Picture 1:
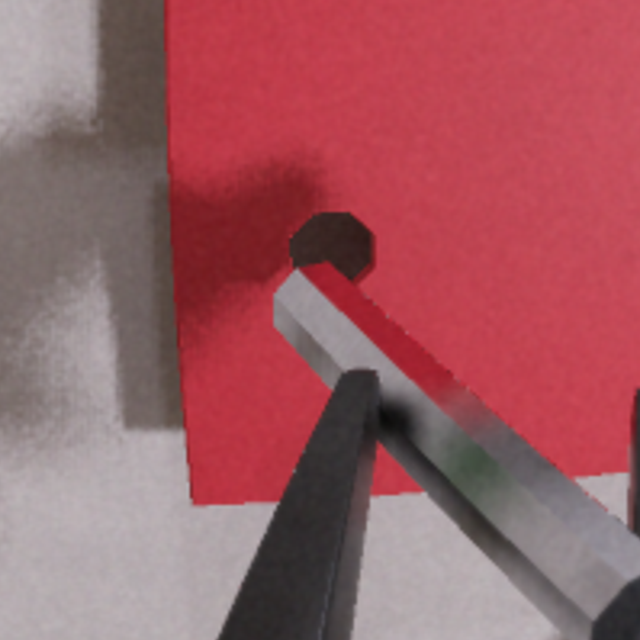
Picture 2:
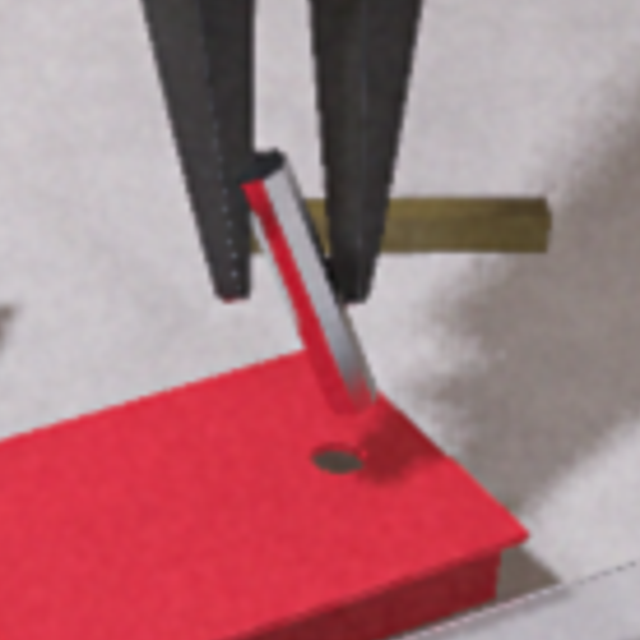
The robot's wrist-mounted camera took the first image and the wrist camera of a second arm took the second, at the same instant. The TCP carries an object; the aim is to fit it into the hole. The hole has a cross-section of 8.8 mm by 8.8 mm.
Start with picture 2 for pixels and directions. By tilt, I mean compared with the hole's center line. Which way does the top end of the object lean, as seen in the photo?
Left
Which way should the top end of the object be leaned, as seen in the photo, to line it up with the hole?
Right
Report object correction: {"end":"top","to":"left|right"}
{"end":"top","to":"right"}
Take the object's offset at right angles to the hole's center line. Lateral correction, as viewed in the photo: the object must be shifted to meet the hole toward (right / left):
Left
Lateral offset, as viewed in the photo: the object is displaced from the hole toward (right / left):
Right
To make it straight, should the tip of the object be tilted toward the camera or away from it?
The tip should be tilted 7° toward the camera.
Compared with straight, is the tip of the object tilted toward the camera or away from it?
The tip is tilted 7° away from the camera.
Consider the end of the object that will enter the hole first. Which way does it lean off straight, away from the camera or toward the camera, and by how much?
Away from the camera, 7°
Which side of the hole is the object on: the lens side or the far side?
the far side
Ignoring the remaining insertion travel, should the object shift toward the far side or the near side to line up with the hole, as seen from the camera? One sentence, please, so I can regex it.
It should shift toward the near side.
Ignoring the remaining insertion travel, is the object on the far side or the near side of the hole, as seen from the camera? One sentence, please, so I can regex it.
It is on the far side.
